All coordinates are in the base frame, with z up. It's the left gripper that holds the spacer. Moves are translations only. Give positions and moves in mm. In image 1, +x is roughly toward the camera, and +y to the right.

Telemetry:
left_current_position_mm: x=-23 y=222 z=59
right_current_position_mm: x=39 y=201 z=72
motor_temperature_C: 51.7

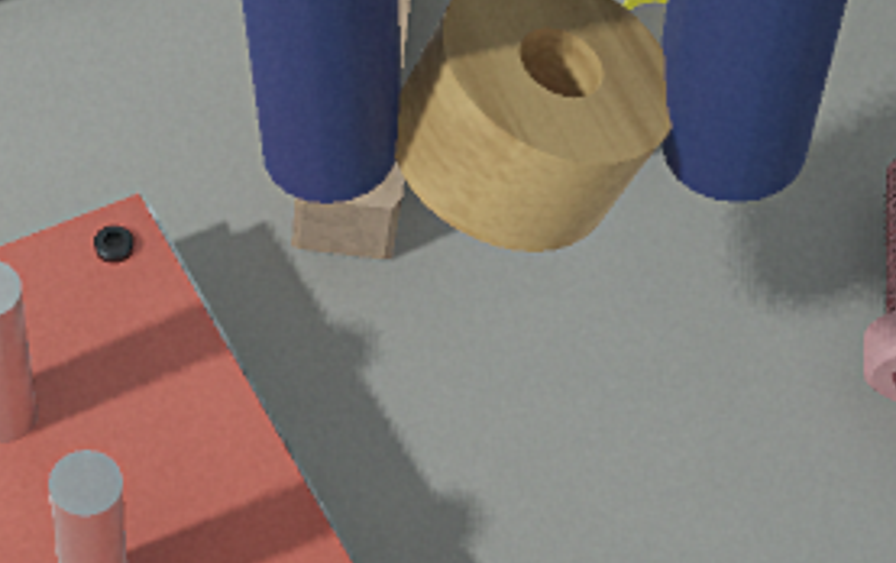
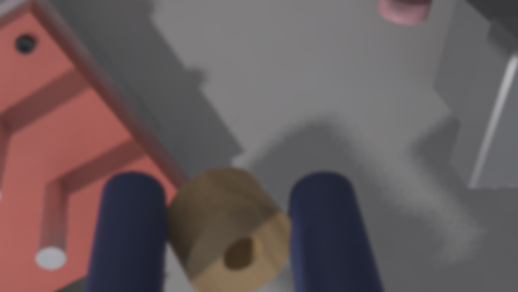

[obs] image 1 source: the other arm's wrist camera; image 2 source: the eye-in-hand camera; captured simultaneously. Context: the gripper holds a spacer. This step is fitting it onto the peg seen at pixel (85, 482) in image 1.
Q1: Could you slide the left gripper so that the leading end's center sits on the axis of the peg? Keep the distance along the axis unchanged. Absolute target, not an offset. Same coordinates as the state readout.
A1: x=2 y=188 z=59
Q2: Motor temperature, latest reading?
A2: 51.7 C
